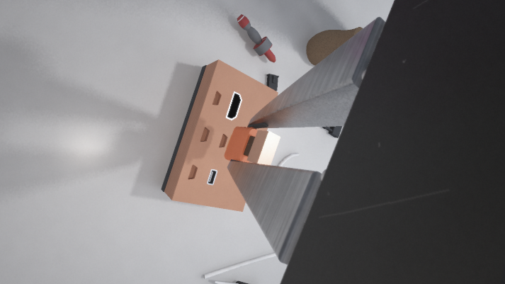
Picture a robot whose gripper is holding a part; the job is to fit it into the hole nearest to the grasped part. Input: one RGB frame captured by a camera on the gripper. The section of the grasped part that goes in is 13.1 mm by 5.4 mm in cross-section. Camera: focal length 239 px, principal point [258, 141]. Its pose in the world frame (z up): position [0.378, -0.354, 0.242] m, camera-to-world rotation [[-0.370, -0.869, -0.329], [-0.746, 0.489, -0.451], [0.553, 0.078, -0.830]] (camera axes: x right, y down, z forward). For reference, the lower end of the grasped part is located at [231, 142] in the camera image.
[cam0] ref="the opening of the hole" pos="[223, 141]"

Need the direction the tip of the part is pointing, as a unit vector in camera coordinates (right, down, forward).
[-0.55, -0.08, 0.83]
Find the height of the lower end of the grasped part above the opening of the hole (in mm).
20 mm
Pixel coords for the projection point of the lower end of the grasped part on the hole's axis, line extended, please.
[233, 143]
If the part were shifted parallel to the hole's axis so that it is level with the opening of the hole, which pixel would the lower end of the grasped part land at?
[221, 141]
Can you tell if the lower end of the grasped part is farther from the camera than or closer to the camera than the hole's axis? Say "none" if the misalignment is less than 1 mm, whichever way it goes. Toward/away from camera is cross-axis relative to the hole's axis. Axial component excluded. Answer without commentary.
Closer
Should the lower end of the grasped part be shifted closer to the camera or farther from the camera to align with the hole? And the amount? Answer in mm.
Farther, 2 mm
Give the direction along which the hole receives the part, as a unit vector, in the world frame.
[0.00, 0.00, -1.00]
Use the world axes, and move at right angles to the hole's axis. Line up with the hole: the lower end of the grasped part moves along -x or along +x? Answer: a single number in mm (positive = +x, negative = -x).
-1
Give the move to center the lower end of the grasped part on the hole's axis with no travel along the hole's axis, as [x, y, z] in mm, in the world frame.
[-1.3, -1.9, 0.0]
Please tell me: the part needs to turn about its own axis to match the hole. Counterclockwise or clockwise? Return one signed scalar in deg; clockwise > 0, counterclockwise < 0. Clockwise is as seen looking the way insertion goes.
-3.9
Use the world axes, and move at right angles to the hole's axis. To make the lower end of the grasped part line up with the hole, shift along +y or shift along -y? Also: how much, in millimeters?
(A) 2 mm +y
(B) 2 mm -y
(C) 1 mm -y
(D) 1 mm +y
B
